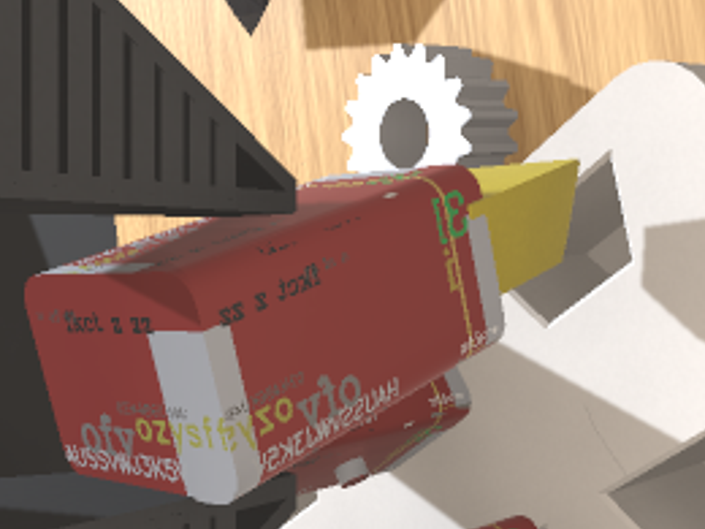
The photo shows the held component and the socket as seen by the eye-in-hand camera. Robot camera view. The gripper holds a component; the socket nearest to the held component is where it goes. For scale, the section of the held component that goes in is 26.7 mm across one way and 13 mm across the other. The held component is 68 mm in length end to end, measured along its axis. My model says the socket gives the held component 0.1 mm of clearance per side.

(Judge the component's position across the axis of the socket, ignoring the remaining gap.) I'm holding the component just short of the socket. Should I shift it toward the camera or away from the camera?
I should shift it away from the camera.
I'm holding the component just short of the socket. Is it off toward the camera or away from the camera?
It's off toward the camera.
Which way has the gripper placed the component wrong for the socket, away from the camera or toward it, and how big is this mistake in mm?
Toward the camera, 1 mm.
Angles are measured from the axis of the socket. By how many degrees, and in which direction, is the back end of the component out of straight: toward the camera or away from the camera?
5°, toward the camera
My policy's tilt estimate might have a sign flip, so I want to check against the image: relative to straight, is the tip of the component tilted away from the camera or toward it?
The tip is tilted away from the camera.
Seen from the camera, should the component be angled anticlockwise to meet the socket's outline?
Yes
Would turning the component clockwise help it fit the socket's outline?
No.
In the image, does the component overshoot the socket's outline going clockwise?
Yes.
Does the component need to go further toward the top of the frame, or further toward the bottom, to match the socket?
Further toward the bottom
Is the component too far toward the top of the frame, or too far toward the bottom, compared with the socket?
Too far toward the top
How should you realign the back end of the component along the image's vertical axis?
Tilt it up
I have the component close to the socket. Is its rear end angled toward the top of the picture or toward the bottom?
Bottom
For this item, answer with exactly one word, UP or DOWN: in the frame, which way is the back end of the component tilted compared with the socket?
DOWN
